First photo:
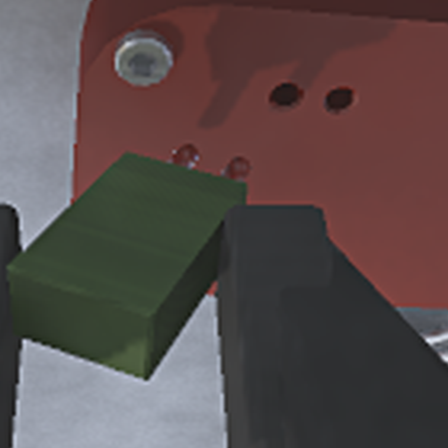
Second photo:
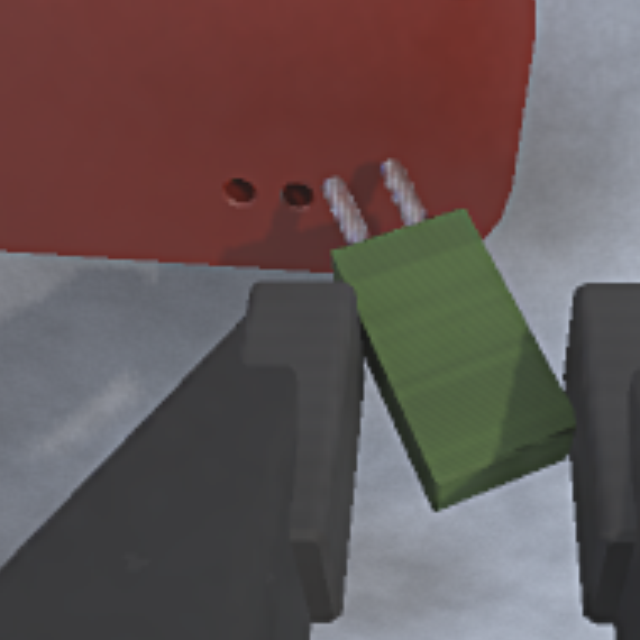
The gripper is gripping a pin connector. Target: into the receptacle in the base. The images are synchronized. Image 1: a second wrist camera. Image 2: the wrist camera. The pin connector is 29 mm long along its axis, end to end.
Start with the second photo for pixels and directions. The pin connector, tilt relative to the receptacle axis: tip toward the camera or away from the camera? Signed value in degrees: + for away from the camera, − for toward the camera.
-9

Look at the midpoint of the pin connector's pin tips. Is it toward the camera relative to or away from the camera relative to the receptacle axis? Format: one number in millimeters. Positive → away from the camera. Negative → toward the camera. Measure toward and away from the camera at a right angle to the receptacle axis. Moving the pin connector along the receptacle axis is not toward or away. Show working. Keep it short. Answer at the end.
The second photo: tip at (361, 176), receptacle at (268, 195)
The first photo: tip at (214, 160), receptacle at (313, 98)
Let g be the gap along the axis, d the offset away from the second photo's camera, and s the offset to the right in the second photo
s ≈ 7.5 mm
In the second photo it looks -3.4 mm out along the axis: 0.63 g + 0.77 d - 0.05 s = -3.4
In the first photo it looks 3.3 mm out along the axis: 0.64 g - 0.65 d - 0.42 s = 3.3
Solving: g = 3.3 mm, d = -6.6 mm
Final answer: -6.6

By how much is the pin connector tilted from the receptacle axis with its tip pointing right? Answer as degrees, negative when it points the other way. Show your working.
Tip at (361, 176)
20 mm back along its center line: (458, 373)
If it were straight, that would be at (340, 351)
The difference has a component of 126.4 px right
At about 13.78 px/mm, that's 126.4 / 13.78 = 9.2 mm
Its back end leans asin(9.2 / 20) = 27° that way, so its tip points left
Final answer: -27

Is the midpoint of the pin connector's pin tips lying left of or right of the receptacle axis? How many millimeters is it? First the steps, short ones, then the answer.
Tip at (361, 176), receptacle at (268, 195)
Gap along the axis ≈ 3.3 mm
Pushed straight in, it lands at (364, 152)
Its miss has a component of 87.4 px right
Scale that way ≈ 11.66 px/mm
Offset = 87.4 / 11.66 = 7.5 mm
Final answer: Right, 7.5 mm
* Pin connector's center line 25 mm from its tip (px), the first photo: (98, 299)
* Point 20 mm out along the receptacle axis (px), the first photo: (347, 261)
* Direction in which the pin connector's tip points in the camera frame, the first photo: [0.41, -0.51, 0.76]
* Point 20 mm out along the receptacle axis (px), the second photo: (231, 360)
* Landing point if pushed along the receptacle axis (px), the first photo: (212, 136)

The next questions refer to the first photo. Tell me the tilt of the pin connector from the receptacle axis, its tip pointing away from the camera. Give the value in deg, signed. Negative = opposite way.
21

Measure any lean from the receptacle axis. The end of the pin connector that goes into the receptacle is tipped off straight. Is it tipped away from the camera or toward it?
away
